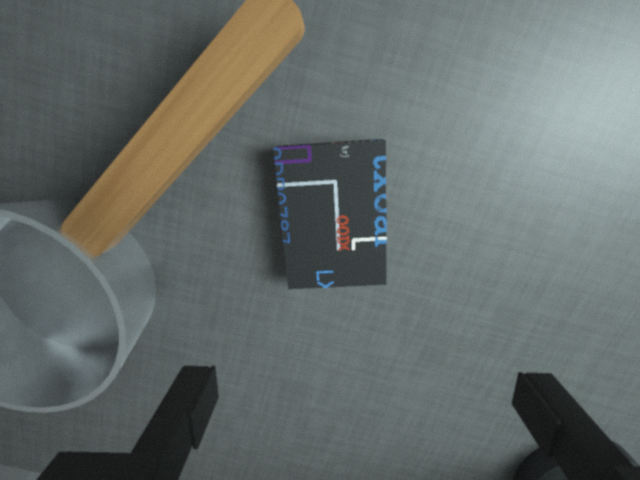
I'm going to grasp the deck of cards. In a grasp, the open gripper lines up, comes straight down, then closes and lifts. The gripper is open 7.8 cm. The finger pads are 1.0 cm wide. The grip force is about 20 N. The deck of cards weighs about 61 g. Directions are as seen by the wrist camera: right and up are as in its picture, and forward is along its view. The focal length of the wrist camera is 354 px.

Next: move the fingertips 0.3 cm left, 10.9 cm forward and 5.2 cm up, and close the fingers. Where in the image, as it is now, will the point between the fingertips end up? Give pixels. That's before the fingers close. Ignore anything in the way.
[334, 214]

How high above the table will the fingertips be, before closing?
0.8 cm

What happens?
It's held firmly, and lifts cleanly.

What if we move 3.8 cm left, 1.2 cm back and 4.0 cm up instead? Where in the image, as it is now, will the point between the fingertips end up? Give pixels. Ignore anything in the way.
[207, 229]

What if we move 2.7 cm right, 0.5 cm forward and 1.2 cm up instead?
[457, 334]
